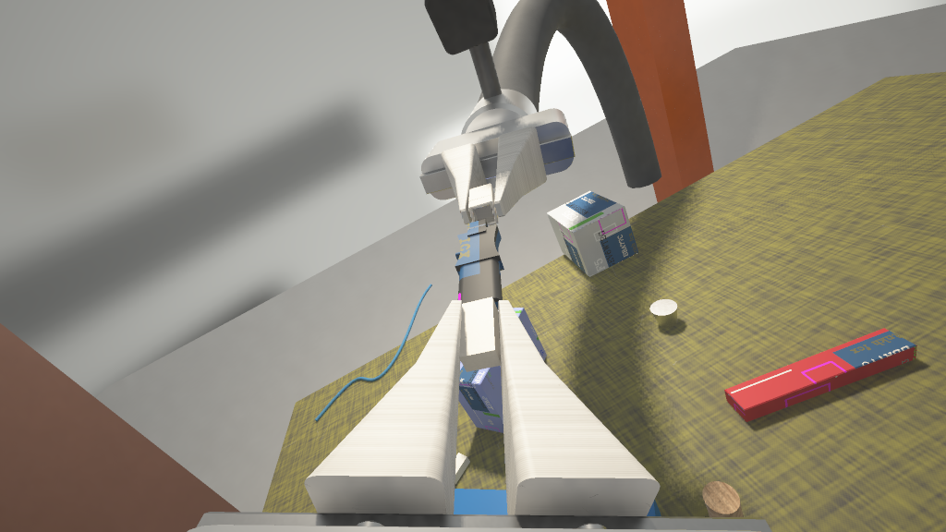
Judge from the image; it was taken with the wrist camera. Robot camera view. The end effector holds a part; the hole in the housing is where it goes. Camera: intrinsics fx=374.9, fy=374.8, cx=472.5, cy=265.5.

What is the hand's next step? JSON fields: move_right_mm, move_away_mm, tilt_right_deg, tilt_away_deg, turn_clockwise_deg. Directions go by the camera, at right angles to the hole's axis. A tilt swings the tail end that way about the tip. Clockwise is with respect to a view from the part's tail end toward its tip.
{"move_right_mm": 2.1, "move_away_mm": -0.4, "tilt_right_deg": 0, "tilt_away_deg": -5, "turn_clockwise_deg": 0}
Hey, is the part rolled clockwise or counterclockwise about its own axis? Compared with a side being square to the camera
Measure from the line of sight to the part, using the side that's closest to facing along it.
counterclockwise
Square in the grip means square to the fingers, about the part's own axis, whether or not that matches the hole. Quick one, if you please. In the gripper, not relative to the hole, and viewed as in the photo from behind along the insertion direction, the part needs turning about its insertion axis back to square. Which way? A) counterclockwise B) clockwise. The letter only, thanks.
B
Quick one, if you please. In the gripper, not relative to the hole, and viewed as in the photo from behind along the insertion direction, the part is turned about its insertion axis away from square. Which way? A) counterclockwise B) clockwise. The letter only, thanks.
A
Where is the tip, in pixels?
(479, 228)
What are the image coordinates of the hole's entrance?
(483, 215)
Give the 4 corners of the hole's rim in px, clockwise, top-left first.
(472, 210), (490, 205), (495, 221), (477, 226)
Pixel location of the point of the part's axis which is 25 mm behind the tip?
(479, 262)
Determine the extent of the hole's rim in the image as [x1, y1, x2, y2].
[472, 205, 495, 226]
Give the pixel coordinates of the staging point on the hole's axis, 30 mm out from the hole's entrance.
(484, 247)
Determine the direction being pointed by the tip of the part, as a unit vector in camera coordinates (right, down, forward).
[0.01, -0.60, 0.80]
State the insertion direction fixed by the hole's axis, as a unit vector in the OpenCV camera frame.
[0.01, -0.53, 0.85]
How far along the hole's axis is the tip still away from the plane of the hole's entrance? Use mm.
11.8 mm
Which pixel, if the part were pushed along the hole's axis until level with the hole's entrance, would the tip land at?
(479, 216)
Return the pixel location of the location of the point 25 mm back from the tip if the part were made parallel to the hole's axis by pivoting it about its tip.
(479, 257)
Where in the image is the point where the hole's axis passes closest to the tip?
(484, 227)
